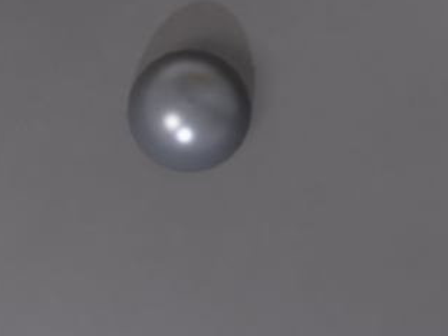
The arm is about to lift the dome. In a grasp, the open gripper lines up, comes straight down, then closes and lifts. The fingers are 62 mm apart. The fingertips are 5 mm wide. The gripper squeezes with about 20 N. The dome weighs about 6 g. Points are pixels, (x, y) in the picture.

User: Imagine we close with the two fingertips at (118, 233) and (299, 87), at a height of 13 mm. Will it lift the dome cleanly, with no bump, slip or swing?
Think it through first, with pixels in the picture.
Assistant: Way in: clear.
Between the pads: nothing. They close 2 mm to the side of it.
Answer: No
